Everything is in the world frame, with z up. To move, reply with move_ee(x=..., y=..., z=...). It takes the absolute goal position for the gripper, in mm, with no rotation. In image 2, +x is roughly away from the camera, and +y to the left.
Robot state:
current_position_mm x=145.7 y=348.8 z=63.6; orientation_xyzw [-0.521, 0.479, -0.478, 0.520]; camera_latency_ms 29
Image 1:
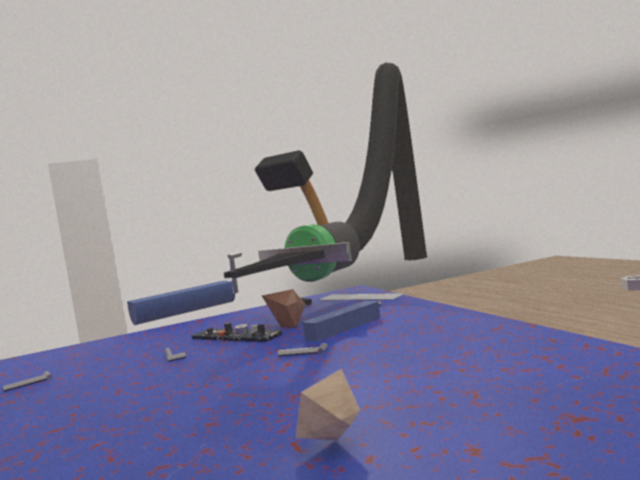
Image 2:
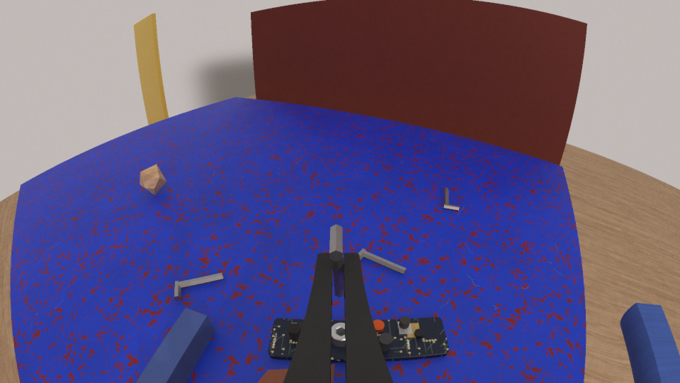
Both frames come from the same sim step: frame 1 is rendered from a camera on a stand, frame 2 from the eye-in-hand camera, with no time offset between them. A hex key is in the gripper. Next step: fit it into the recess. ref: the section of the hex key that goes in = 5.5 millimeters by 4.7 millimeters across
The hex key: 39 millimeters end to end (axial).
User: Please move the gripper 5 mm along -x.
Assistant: move_ee(x=140.7, y=348.8, z=63.6)

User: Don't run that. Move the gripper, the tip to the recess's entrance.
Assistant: move_ee(x=145.2, y=348.0, z=30.5)
